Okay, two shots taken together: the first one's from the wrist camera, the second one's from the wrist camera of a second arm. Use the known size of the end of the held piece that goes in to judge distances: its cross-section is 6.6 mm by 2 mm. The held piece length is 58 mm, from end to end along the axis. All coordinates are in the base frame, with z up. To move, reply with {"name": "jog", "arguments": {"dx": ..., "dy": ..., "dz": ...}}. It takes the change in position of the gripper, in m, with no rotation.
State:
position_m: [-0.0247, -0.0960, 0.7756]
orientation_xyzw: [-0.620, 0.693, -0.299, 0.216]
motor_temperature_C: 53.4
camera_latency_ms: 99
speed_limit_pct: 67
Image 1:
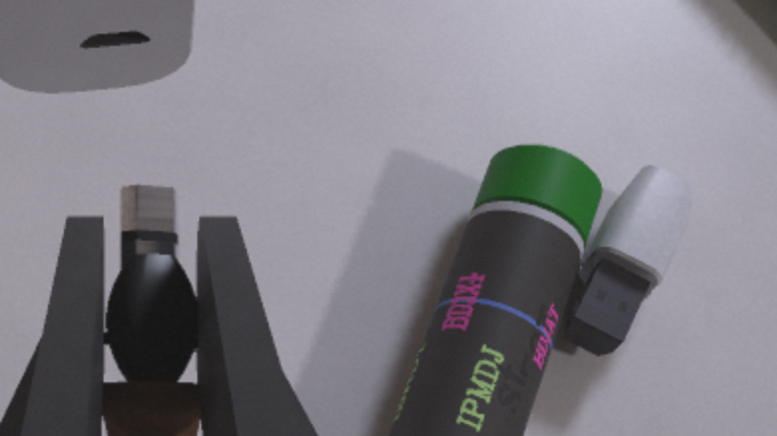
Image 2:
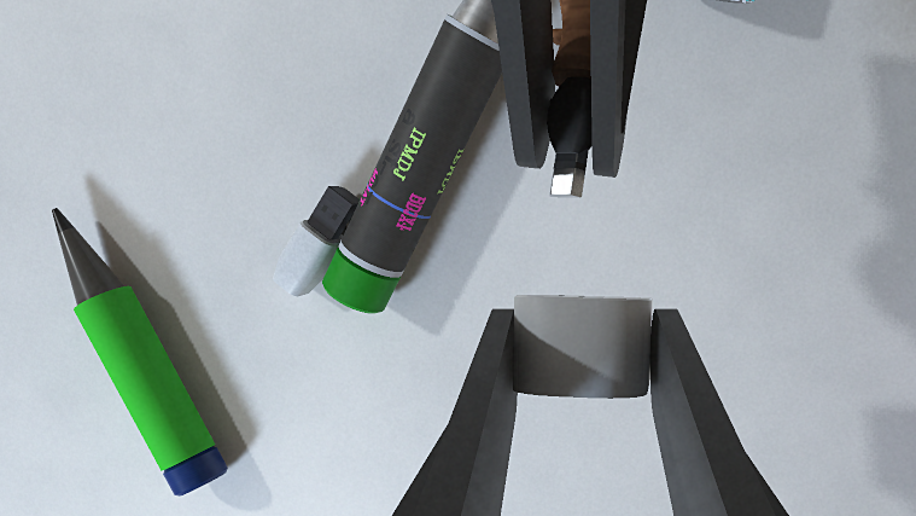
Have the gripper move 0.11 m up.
{"name": "jog", "arguments": {"dx": 0.0000, "dy": 0.0000, "dz": 0.1100}}
